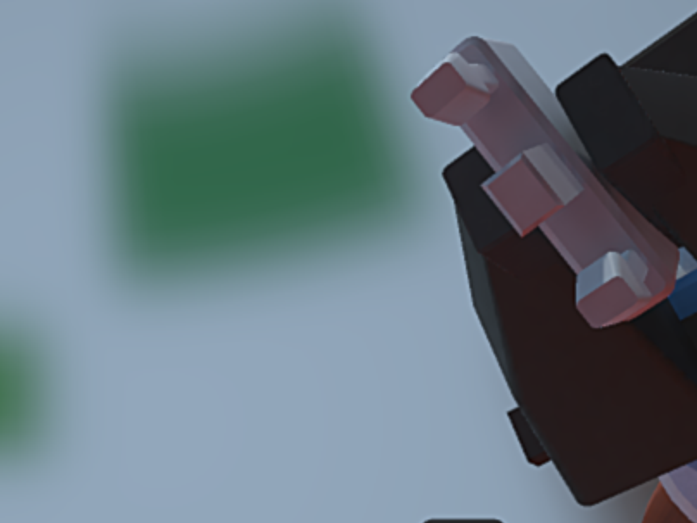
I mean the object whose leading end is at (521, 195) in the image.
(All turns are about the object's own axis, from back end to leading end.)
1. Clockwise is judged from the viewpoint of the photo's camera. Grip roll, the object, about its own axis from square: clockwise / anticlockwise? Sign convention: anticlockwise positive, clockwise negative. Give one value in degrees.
4
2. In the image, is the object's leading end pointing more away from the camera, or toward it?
toward
